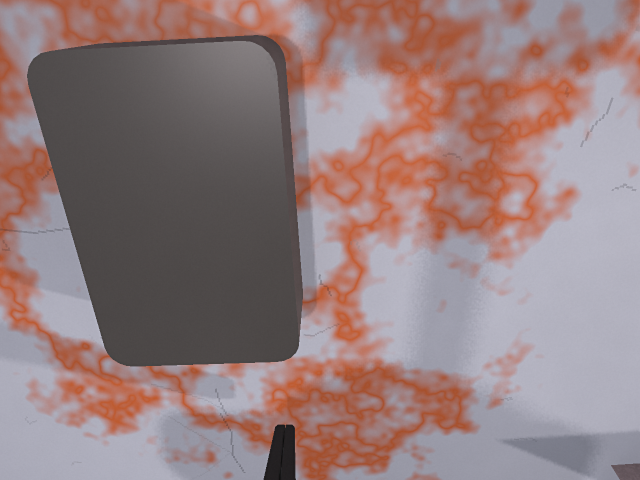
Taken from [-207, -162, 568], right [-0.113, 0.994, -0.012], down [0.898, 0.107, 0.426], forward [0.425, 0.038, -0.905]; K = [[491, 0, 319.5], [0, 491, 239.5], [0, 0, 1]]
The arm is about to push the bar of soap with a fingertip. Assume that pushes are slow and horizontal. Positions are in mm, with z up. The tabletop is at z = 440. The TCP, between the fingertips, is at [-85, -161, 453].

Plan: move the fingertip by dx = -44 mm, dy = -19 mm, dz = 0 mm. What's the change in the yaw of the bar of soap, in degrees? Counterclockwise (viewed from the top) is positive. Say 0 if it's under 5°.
0
